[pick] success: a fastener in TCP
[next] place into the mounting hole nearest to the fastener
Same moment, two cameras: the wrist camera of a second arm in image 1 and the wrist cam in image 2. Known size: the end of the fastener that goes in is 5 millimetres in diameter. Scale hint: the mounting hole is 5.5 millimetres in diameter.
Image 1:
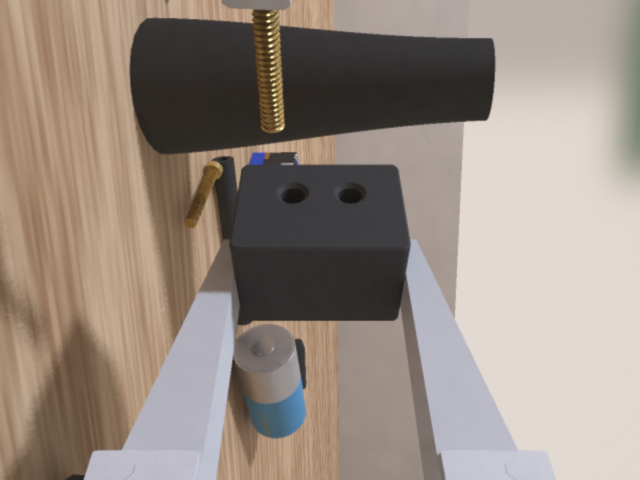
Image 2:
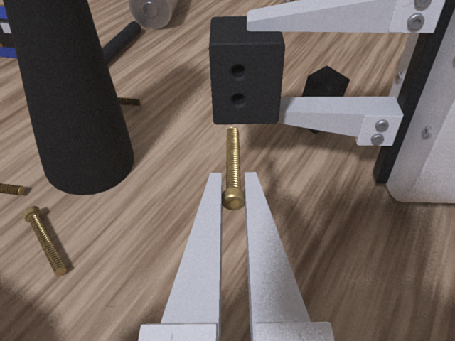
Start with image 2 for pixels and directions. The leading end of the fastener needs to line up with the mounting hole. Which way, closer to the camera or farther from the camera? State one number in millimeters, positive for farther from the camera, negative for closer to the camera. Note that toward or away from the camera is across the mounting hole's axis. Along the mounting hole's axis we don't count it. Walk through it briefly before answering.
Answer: Image 2: leading end at (232, 131), mounting hole at (238, 100)
Image 1: leading end at (272, 126), mounting hole at (292, 192)
Let g be the gap along the axis, d the offset away from image 2's camera, and s the offset to the right in image 2
s ≈ -2.6 mm
In image 2 it looks 11.8 mm out along the axis: 0.56 g + 0.83 d + 0.01 s = 11.8
In image 1 it looks 13.9 mm out along the axis: 0.76 g + 0.03 d - 0.65 s = 13.9
Solving: g = 15.9 mm, d = 3.5 mm
Answer: -3.5

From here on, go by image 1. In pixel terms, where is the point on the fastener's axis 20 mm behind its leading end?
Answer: (266, 33)

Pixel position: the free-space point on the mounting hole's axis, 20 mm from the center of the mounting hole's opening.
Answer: (289, 116)

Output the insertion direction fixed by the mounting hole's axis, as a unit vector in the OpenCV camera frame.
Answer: [0.00, 0.70, 0.71]

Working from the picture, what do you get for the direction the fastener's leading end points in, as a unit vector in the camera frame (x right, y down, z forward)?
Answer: [-0.01, 0.70, 0.71]

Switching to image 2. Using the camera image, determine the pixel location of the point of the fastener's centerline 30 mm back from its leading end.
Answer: (233, 186)

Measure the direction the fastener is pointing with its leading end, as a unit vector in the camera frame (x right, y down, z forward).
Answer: [0.00, -0.69, 0.72]

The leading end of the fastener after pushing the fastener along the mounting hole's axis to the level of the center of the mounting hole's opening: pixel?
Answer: (232, 108)

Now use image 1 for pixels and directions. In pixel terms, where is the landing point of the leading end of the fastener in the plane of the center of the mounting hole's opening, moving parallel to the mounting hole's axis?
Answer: (277, 185)
